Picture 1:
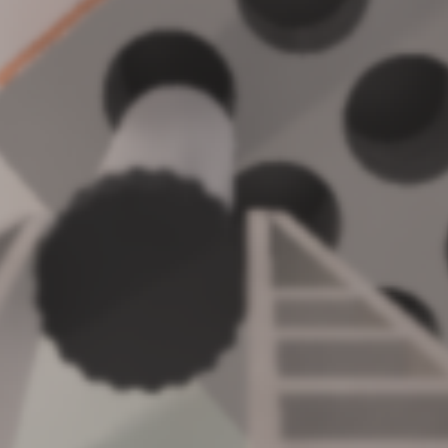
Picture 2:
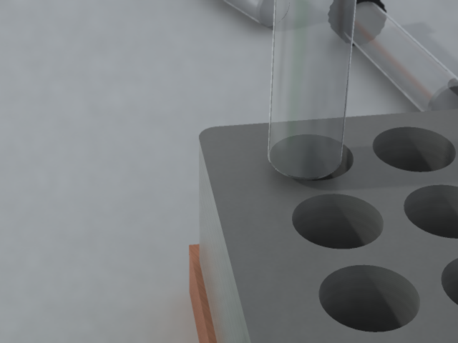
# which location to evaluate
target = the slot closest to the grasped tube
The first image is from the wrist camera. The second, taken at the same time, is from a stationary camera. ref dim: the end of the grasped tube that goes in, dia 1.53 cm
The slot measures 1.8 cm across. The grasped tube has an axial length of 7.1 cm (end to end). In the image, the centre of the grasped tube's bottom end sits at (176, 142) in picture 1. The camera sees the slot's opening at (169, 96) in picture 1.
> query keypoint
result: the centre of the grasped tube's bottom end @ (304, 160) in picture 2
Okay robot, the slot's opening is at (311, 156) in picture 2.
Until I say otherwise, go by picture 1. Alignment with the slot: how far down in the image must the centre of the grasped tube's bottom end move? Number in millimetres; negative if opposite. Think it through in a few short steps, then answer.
Leading end at (176, 142), slot at (169, 96)
Gap along the axis ≈ 2.6 mm
Pushed straight in, it lands at (177, 138)
Its miss has a component of 42.7 px down in the image
Scale that way ≈ 7.39 px/mm
Offset = 42.7 / 7.39 = 5.8 mm
Answer: -5.8
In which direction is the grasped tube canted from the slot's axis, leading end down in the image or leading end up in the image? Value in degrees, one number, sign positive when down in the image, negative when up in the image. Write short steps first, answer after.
Leading end at (176, 142)
50 mm back along its center line: (154, 234)
If it were straight, that would be at (154, 234)
The difference has a component of 0.0 px up in the image
At about 9.62 px/mm, that's 0.0 / 9.62 = 0.0 mm
Its back end leans asin(0.0 / 50) = 0° that way
Answer: 0
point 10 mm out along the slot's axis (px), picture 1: (165, 108)
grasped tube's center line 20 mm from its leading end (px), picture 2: (310, 76)
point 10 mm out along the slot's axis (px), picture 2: (314, 116)
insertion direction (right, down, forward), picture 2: [-0.01, 0.82, 0.56]
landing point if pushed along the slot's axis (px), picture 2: (303, 171)
